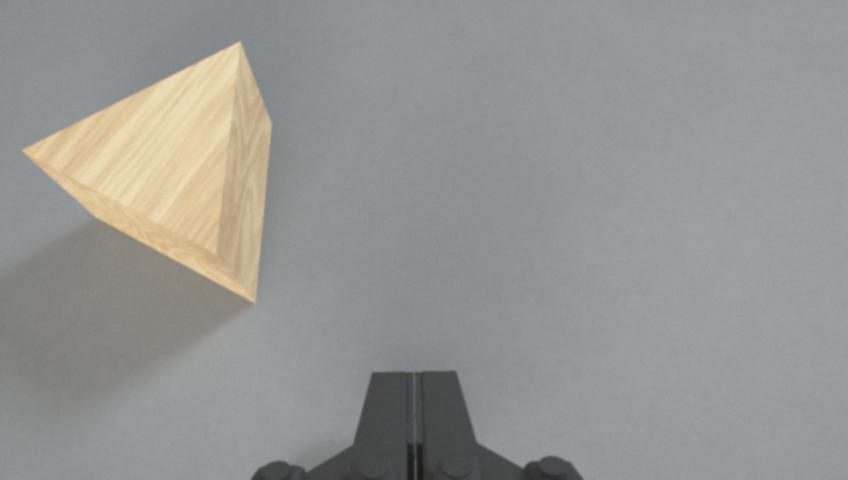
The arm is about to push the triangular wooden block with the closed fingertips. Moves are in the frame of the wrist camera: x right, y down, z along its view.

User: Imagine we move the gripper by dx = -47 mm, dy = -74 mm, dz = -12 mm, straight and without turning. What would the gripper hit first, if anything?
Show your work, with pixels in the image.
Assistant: Path of the gripper's tip: (414, 416) to (171, 51)
Height above the table: 8 mm to 46 mm
After 54 mm, a finger hits the triangular wooden block at (214, 253).
Answer: The triangular wooden block

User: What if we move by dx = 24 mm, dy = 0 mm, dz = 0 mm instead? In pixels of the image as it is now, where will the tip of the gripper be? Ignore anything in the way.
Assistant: (527, 416)

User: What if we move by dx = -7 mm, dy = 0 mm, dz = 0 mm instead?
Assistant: (379, 416)
